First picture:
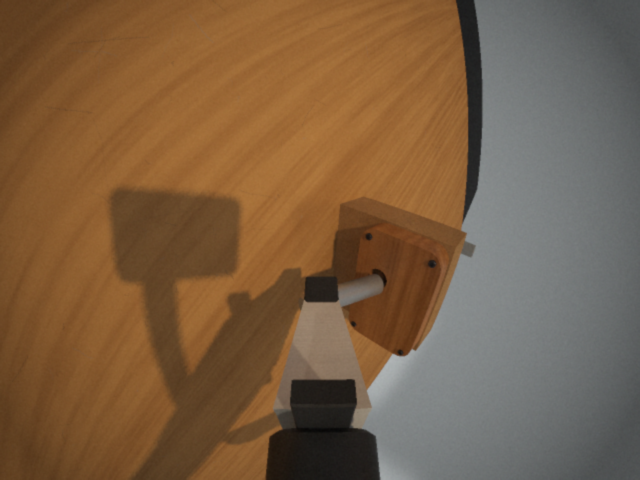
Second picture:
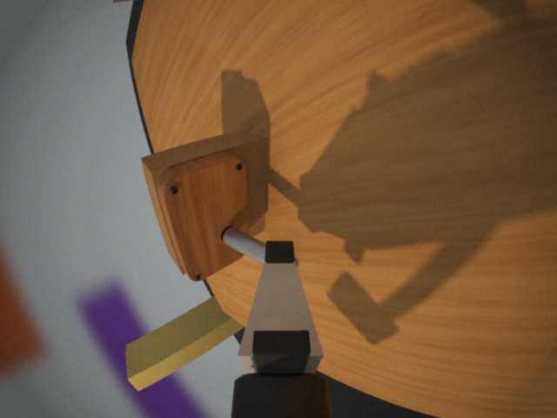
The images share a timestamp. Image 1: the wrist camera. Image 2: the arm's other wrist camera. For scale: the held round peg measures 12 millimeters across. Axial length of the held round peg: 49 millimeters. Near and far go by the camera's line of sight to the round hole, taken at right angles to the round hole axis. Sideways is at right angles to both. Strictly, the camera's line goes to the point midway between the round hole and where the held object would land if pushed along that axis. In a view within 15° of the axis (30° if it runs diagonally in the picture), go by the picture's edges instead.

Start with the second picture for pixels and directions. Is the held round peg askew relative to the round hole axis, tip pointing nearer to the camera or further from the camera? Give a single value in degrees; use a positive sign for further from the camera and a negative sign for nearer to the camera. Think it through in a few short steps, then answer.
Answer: Tip at (227, 234)
20 mm back along its center line: (253, 248)
If it were straight, that would be at (246, 252)
The difference has a component of 3.4 px further from the camera
At about 0.95 px/mm, that's 3.4 / 0.95 = 3.6 mm
Its back end leans asin(3.6 / 20) = 10° that way, so its tip points nearer to the camera
So: -10
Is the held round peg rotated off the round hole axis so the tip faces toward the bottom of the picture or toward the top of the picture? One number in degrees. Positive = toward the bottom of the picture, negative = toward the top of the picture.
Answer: 13
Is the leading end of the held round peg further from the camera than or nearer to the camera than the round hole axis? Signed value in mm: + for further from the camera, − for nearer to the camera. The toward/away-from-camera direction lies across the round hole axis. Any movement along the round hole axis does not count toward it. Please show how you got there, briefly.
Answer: The second picture: tip at (227, 234), round hole at (228, 233)
The first picture: tip at (378, 283), round hole at (377, 278)
Let g be the gap along the axis, d the offset away from the second picture's camera, and s the offset downward in the second picture
s ≈ 0.9 mm
In the second picture it looks -0.4 mm out along the axis: 0.76 g + 0.65 d = -0.4
In the first picture it looks 1.1 mm out along the axis: 0.67 g - 0.36 d - 0.65 s = 1.1
Solving: g = 1.3 mm, d = -2.2 mm
So: -2.2
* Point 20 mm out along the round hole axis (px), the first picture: (357, 294)
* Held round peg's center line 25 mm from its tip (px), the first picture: (342, 294)
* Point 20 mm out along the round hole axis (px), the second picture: (247, 251)
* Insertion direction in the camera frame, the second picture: [-0.69, -0.45, 0.57]
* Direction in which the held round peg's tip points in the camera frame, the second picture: [-0.86, -0.37, 0.35]
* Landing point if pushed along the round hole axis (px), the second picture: (226, 233)
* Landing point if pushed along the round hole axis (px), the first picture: (379, 282)
